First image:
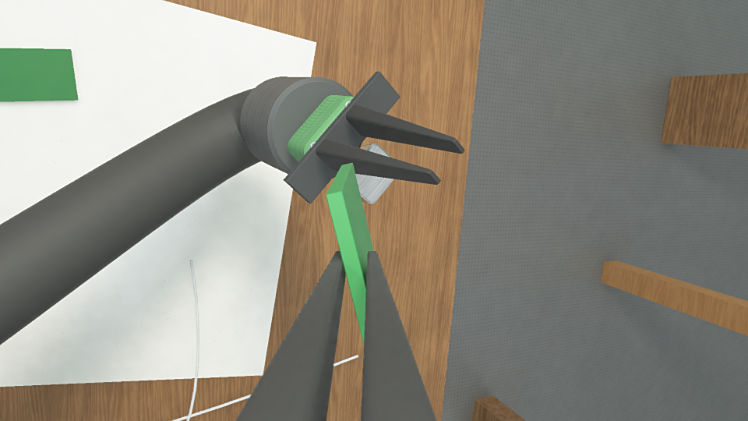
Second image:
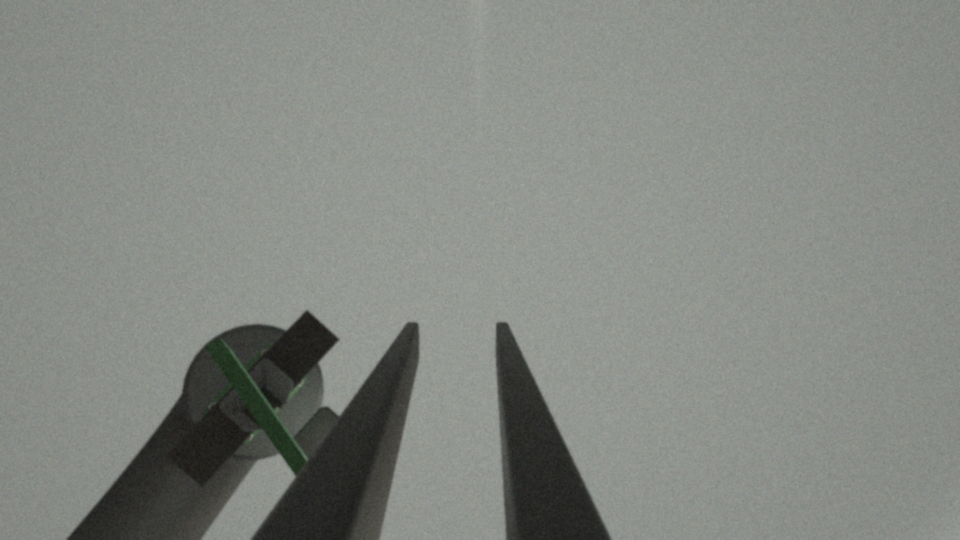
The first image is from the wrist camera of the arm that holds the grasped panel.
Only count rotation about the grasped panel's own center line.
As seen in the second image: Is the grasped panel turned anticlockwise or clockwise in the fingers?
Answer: Clockwise

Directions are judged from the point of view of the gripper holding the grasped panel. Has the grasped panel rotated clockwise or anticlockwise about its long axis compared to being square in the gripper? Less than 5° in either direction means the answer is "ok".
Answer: Anticlockwise
